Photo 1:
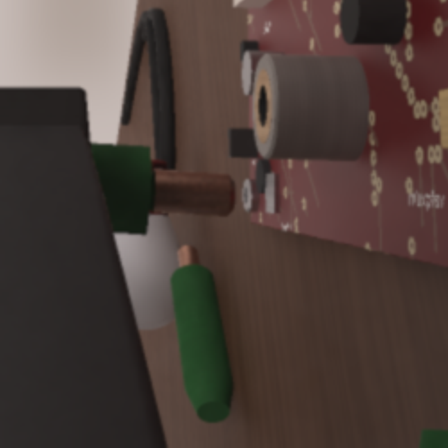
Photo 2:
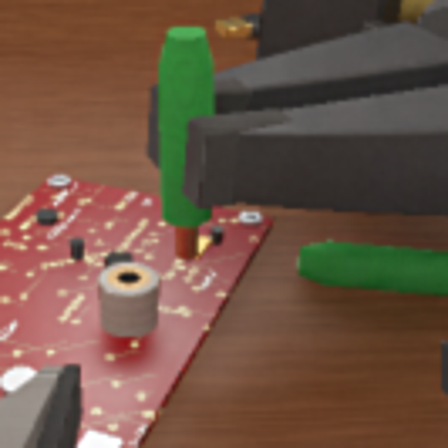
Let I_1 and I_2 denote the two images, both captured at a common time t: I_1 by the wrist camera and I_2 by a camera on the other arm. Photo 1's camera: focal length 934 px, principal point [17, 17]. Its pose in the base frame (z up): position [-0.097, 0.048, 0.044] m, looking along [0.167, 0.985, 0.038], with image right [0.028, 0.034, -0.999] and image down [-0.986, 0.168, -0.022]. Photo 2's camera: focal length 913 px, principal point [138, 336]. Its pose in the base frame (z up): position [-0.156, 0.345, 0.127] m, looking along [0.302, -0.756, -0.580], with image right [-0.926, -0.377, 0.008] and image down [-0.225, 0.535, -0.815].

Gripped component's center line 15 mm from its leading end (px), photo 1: [116, 188]
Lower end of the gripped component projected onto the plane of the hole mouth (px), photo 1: [274, 196]
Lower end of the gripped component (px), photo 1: [233, 195]
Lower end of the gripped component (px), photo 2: [187, 256]
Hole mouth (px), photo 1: [263, 106]
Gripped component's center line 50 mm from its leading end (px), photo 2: [186, 41]
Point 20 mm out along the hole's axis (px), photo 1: [117, 102]
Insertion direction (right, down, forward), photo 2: [-0.01, 0.81, 0.58]
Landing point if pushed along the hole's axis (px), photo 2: [186, 276]
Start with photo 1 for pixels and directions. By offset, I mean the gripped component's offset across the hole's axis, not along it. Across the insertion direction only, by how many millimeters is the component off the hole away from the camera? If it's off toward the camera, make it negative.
-6.3 mm
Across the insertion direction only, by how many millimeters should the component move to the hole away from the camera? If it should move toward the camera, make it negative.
+6.3 mm
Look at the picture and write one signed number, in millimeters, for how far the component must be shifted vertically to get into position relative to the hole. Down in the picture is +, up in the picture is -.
-11.9 mm
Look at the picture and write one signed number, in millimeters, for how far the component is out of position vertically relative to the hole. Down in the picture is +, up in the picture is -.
+11.9 mm
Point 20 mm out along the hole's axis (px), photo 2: [129, 200]
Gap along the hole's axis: 5.3 mm
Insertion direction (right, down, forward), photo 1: [1.00, 0.02, -0.04]
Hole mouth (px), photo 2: [128, 277]
